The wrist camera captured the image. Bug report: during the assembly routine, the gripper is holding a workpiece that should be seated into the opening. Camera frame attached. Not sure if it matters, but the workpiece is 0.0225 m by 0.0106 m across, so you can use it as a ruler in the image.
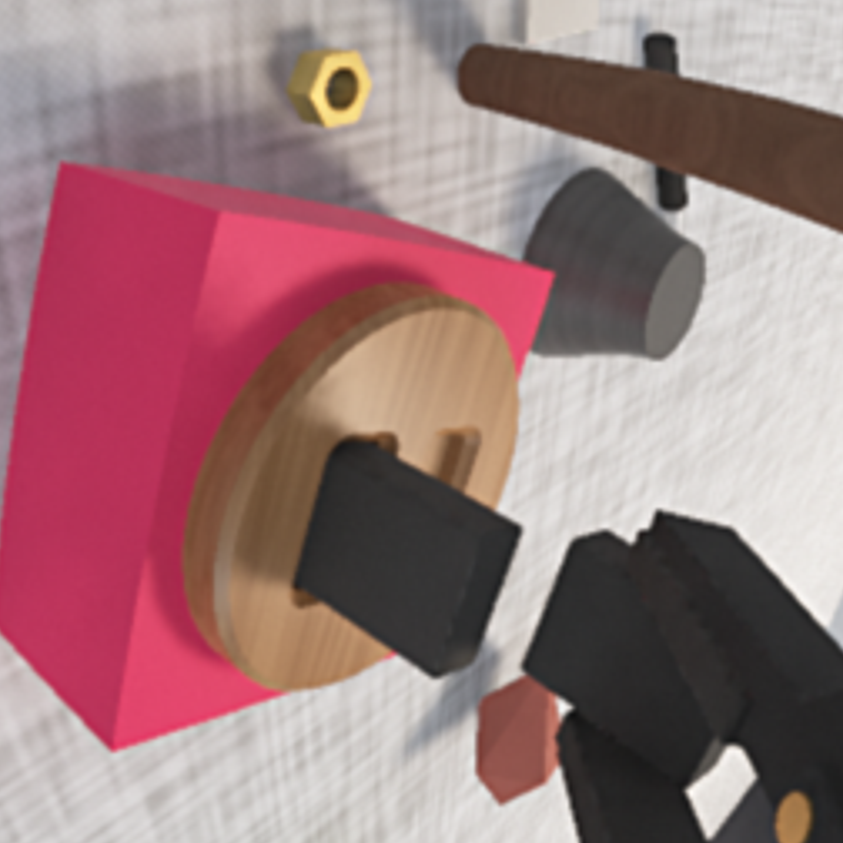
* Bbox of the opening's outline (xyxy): [391, 437, 477, 575]
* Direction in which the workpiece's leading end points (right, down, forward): [-0.66, -0.49, 0.57]

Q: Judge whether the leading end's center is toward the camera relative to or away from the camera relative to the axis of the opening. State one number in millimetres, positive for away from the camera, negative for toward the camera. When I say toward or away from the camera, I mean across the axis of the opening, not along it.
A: -7.5

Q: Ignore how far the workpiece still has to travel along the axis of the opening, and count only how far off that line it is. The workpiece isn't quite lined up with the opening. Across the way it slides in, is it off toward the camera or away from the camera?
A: toward
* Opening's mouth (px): (434, 506)

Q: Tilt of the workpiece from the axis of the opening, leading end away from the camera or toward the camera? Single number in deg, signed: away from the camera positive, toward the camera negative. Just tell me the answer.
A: +3

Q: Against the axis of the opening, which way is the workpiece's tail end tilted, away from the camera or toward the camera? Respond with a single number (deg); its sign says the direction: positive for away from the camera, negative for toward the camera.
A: -3
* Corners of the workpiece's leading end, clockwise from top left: (569, 536), (609, 525), (557, 654), (516, 672)

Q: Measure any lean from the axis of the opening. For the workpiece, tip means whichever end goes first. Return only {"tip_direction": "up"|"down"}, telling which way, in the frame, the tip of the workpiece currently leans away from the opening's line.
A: {"tip_direction": "up"}

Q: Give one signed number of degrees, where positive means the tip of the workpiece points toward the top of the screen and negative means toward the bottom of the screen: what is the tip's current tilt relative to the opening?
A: 3
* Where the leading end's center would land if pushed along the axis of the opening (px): (406, 507)

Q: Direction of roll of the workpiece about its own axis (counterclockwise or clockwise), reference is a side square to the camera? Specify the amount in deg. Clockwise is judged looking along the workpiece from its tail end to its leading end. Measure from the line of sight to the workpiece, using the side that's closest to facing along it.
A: 28° counterclockwise
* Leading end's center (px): (563, 599)
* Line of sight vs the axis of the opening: 60°
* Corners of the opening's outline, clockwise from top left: (434, 440), (477, 437), (434, 564), (391, 575)

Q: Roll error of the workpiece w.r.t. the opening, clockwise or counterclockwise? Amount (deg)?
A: 3° counterclockwise
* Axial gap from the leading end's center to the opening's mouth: 30.4 mm
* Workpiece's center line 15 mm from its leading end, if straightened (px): (650, 651)
